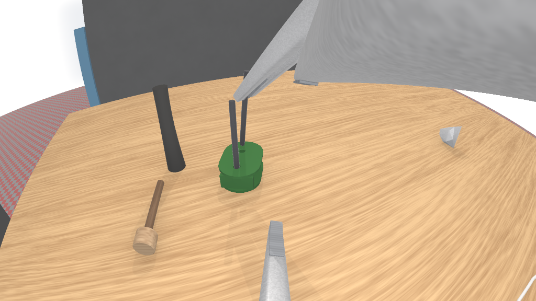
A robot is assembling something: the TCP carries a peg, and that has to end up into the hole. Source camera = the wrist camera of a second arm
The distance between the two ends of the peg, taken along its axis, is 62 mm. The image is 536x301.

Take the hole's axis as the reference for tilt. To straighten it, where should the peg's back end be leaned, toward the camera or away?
It should be leaned away from the camera.

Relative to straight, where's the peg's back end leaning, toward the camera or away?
It's leaning toward the camera.

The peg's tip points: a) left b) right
a

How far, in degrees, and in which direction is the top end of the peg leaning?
5° to the right

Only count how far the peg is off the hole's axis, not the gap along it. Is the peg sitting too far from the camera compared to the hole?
Yes

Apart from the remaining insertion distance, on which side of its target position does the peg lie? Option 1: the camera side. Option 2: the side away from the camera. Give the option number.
2

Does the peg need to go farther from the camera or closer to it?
Closer to the camera, by 8 mm.
